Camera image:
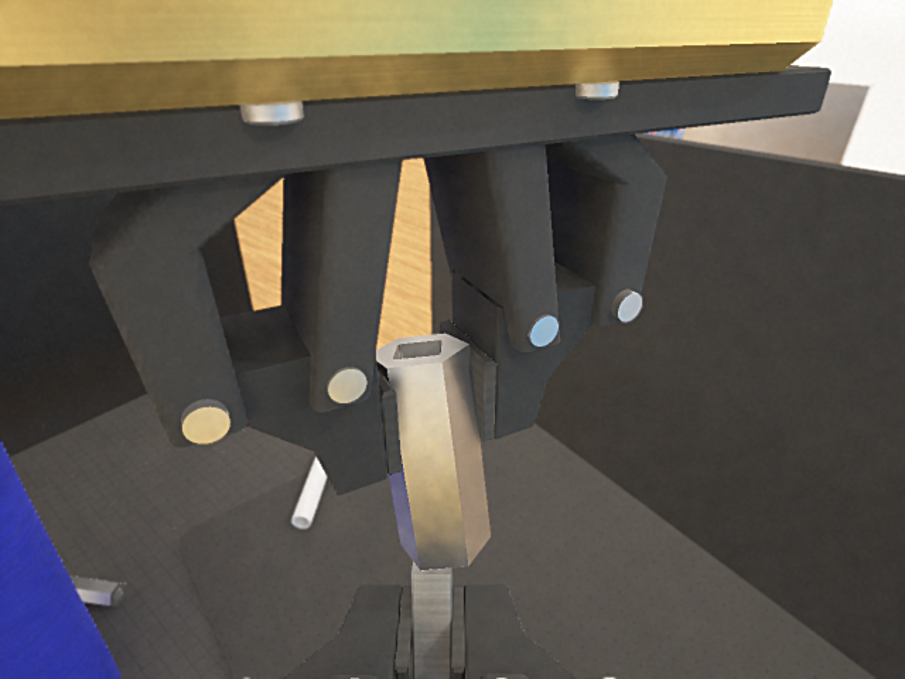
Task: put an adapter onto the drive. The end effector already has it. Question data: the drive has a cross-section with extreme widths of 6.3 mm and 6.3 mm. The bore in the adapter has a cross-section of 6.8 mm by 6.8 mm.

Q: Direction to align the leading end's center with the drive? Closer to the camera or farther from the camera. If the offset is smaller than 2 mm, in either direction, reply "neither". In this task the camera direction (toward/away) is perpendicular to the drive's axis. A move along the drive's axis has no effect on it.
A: neither
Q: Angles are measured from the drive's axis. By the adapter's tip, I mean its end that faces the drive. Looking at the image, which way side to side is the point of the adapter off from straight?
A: Right
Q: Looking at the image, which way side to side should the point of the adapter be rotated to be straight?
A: Left
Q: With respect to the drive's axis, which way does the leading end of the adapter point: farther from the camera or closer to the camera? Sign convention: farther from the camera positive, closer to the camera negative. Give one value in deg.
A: 8.7
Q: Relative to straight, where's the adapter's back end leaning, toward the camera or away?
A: It's leaning toward the camera.
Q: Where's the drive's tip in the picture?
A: (432, 563)
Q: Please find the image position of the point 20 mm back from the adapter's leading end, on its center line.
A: (430, 432)
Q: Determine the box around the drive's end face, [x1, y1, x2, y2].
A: [411, 552, 451, 574]
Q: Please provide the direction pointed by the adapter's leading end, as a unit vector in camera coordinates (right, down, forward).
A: [0.11, 0.94, 0.31]
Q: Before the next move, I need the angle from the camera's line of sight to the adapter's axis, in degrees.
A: 52.0
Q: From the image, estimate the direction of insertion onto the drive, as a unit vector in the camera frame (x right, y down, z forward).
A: [0.00, 0.99, 0.16]
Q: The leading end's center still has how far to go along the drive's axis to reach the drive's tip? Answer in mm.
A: 3.4 mm
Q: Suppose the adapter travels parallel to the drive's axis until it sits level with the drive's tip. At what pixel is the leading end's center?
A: (445, 561)
